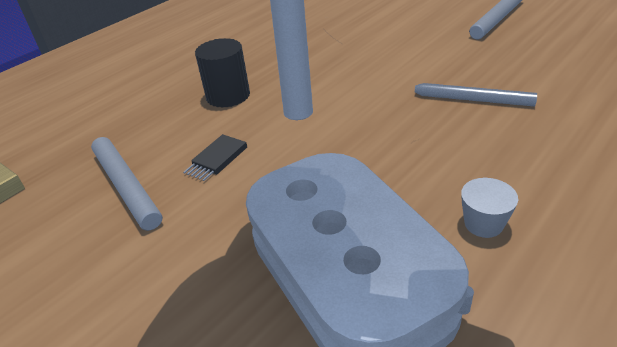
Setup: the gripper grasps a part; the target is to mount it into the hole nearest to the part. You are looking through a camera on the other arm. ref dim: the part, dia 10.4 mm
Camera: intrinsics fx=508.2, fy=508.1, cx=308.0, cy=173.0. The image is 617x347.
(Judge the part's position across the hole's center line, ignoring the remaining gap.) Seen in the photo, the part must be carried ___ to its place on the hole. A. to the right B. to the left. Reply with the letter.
B

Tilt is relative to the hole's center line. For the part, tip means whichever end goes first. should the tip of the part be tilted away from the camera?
yes

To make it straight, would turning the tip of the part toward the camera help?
No

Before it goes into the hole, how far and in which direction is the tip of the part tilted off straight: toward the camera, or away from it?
5° toward the camera
